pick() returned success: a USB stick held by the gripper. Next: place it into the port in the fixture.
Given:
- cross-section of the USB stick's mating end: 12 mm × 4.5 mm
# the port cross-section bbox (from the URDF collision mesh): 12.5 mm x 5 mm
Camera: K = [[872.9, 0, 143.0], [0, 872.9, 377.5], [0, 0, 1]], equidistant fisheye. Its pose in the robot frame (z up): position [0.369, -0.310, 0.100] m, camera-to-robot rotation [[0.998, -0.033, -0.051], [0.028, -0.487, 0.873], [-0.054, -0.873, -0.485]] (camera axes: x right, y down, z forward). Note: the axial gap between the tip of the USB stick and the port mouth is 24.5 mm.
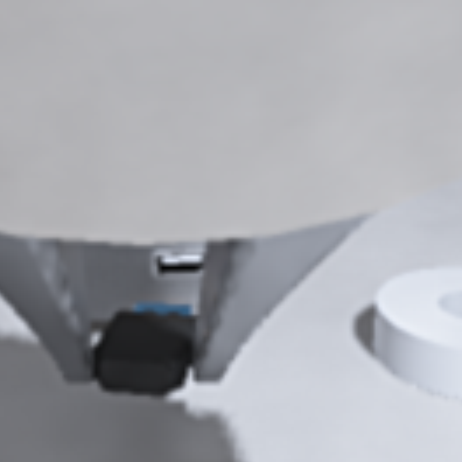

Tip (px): x=164, y=312
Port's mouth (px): x=182, y=263
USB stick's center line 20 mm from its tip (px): x=148, y=346
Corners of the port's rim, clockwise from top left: x=156, y=255, x=207, y=252, x=207, y=271, x=157, y=274
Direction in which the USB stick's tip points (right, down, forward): [0.18, -0.40, 0.90]
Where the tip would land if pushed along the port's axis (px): x=160, y=271
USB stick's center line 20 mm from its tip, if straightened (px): x=169, y=354
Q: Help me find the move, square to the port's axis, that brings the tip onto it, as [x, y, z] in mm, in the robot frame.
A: [5.3, 0.3, 1.7]
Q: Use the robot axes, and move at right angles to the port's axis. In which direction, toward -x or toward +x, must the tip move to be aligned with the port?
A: +x
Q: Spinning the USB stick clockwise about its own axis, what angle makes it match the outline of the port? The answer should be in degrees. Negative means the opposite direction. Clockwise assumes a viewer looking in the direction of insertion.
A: -3
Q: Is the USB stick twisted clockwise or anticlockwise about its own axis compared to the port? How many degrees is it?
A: Clockwise, 3 degrees
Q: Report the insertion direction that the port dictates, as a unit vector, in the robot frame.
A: [-0.05, 1.00, 0.00]
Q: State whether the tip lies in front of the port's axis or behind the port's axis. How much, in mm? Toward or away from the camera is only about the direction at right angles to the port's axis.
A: Behind, 1.3 mm
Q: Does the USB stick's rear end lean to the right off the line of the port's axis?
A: No
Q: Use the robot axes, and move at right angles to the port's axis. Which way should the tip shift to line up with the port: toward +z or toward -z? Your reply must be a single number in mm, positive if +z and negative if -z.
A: 1.7
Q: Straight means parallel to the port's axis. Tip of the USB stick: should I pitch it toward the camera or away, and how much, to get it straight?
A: Toward, 6°
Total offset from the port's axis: 5.6 mm
